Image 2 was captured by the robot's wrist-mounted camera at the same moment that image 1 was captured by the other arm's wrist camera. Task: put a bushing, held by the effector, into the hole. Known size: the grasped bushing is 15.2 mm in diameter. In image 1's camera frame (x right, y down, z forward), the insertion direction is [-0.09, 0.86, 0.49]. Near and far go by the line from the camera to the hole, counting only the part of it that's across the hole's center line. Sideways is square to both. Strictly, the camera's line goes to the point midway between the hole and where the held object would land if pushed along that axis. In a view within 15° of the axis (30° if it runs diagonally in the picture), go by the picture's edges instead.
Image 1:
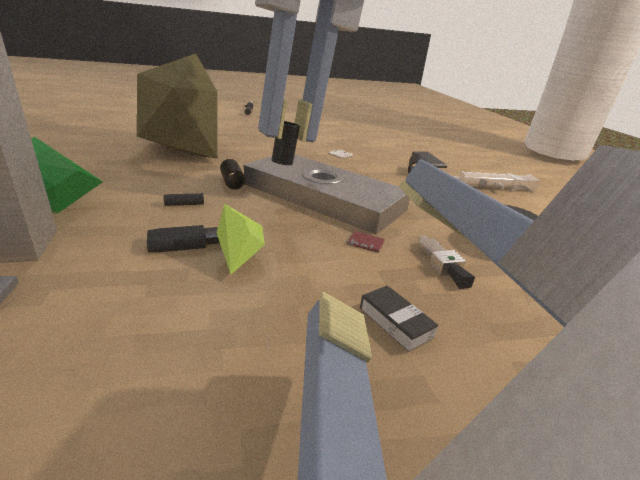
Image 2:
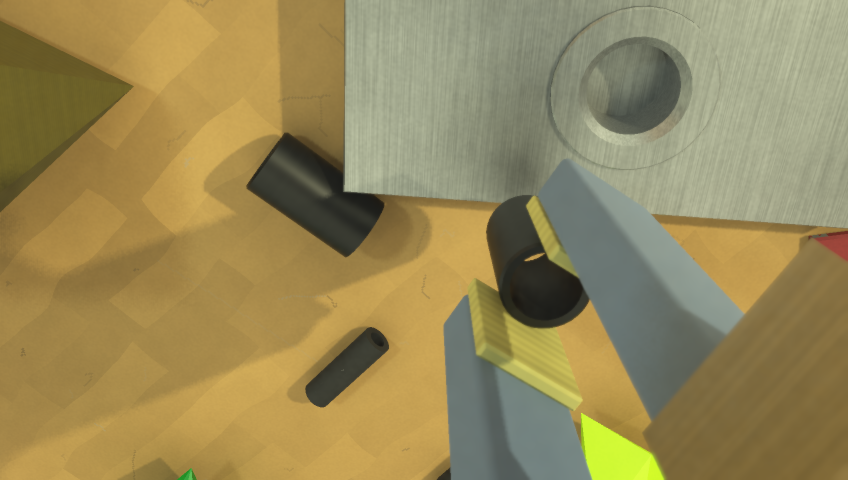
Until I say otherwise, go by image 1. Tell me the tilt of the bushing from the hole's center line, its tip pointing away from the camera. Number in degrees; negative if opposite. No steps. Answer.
-5

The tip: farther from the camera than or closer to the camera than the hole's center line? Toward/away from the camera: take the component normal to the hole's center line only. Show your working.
Image 1: tip at (282, 162), hole at (323, 174)
Image 2: tip at (525, 232), hole at (635, 93)
Let g be the gap along the axis, d the offset away from image 1's camera, and s the offset to the right in image 1
s ≈ -30.1 mm
In image 1 it looks 5.7 mm out along the axis: 0.94 g + 0.34 d + 0.02 s = 5.7
In image 2 it looks 10.5 mm out along the axis: 0.35 g - 0.93 d + 0.1 s = 10.5
Solving: g = 10.5 mm, d = -10.6 mm
Answer: Closer

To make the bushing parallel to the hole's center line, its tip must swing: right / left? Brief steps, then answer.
Tip at (282, 162)
20 mm back along its center line: (287, 133)
If it were straight, that would be at (283, 133)
The difference has a component of 3.6 px right
At about 1.49 px/mm, that's 3.6 / 1.49 = 2.4 mm
Its rear end leans asin(2.4 / 20) = 7° that way, so its tip points left
Answer: Right

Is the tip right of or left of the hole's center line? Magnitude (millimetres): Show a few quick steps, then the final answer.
Tip at (282, 162), hole at (323, 174)
Gap along the axis ≈ 10.5 mm
Pushed straight in, it lands at (281, 176)
Its miss has a component of 41.5 px left
Scale that way ≈ 1.38 px/mm
Offset = 41.5 / 1.38 = 30.1 mm
Answer: Left, 30.1 mm
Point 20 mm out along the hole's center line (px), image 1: (326, 148)
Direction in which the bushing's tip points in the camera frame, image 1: [-0.21, 0.89, 0.41]
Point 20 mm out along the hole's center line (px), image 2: (658, 127)
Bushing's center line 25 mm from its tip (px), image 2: (544, 282)
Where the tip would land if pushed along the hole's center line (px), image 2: (522, 209)

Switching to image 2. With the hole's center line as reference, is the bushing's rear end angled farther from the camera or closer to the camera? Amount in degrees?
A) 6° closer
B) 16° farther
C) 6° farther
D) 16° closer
A
